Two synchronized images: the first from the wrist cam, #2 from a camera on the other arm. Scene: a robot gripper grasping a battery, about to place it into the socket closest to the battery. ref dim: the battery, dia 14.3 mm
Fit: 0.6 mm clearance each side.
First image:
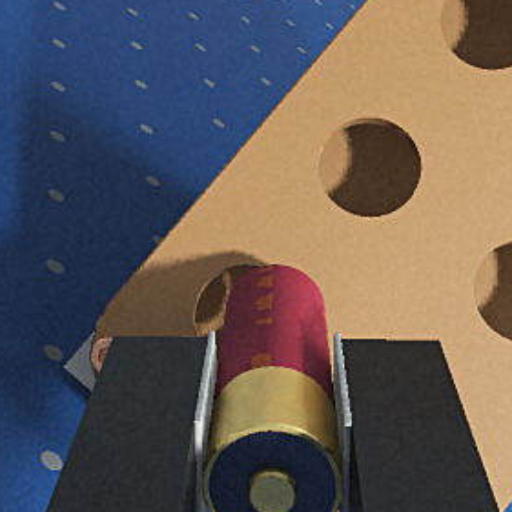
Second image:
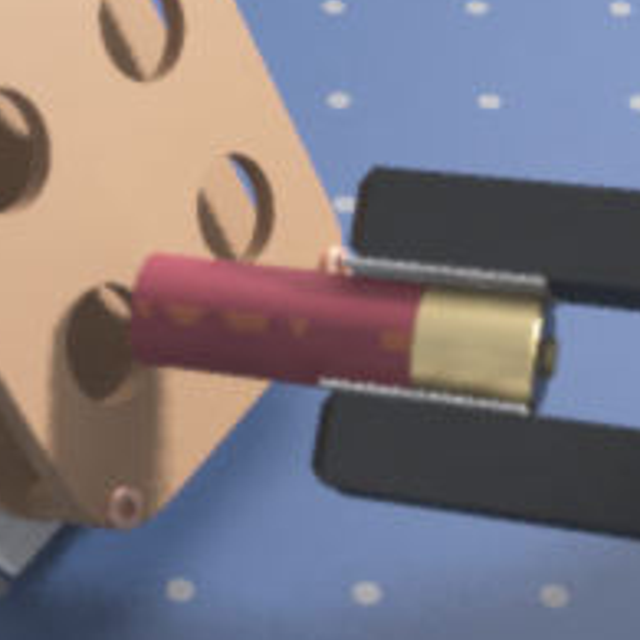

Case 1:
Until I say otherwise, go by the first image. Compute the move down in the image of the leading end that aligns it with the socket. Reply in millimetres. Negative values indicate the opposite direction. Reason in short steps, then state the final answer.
Leading end at [275, 310], socket at [245, 315]
Gap along the axis ≈ 6.1 mm
Pushed straight in, it lands at [275, 313]
Its miss has a component of 1.9 px up in the image
Scale that way ≈ 6.65 px/mm
Offset = 1.9 / 6.65 = 0.3 mm
So: 0.3
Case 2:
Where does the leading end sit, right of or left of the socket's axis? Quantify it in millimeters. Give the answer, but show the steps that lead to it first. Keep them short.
Leading end at [275, 310], socket at [245, 315]
Gap along the axis ≈ 6.1 mm
Pushed straight in, it lands at [275, 313]
Its miss has a component of 30.2 px right
Scale that way ≈ 6.67 px/mm
Offset = 30.2 / 6.67 = 4.5 mm
So: 4.5 mm right
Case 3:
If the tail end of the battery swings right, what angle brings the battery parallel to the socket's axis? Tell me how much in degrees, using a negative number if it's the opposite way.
1
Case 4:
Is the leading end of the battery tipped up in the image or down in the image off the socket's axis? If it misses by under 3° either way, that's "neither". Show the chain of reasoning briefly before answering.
Leading end at [275, 310]
50 mm back along its center line: [272, 488]
If it were straight, that would be at [279, 268]
The difference has a component of 219.6 px down in the image
At about 10.06 px/mm, that's 219.6 / 10.06 = 21.8 mm
Its tail end leans asin(21.8 / 50) = 26° that way, so its leading end points up in the image
So: Up
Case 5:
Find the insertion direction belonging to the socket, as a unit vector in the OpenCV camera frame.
[0.08, 0.15, 0.99]
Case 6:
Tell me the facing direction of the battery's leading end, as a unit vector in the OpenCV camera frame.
[0.09, -0.30, 0.95]
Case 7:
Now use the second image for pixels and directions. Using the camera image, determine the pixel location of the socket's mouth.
[110, 343]
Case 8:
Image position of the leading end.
[147, 308]
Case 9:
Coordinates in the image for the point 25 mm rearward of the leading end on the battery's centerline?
[339, 331]
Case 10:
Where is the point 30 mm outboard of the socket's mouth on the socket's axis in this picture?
[285, 346]
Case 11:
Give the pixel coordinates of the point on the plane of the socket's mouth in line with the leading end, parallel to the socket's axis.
[114, 308]
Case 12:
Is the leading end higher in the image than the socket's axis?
Yes
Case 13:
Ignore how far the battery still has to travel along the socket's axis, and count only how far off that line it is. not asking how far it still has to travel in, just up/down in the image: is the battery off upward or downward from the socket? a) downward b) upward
b
